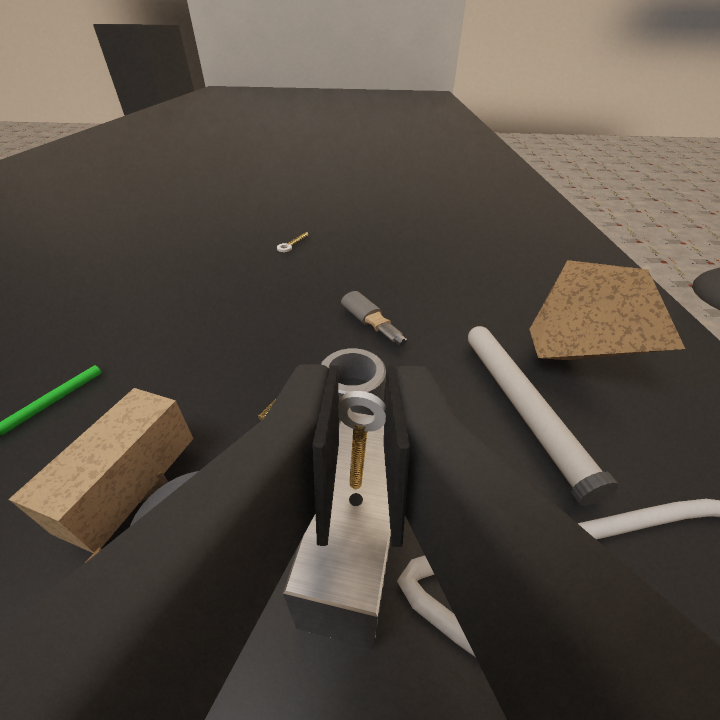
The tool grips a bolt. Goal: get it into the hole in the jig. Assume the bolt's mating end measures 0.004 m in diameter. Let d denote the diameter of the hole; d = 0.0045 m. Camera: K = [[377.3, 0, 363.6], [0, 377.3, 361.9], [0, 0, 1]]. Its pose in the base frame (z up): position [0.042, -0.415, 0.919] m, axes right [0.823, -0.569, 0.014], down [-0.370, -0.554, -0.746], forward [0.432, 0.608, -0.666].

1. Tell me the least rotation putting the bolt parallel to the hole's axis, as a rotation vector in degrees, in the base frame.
[-1, -2, 0]
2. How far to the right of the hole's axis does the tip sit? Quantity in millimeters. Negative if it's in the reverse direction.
-0.1
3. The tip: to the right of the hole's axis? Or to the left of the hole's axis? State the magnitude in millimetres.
0.1 mm left
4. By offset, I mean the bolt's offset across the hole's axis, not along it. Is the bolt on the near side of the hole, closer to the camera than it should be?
No
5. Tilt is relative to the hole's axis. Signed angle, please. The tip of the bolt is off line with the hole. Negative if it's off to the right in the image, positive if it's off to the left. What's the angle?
3°
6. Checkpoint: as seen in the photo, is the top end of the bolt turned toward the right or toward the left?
right
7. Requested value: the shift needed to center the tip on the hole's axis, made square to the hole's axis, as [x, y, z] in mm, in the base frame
[-0.9, -1.6, 0.0]
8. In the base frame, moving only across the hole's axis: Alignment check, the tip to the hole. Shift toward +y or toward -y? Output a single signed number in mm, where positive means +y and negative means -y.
-1.6
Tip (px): (355, 484)
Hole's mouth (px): (355, 499)
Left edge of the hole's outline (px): (348, 499)
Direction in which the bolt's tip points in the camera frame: [-0.06, 0.75, 0.66]
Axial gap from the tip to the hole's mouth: 6.2 mm
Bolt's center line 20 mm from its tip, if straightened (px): (355, 446)
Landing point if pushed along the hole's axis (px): (355, 494)
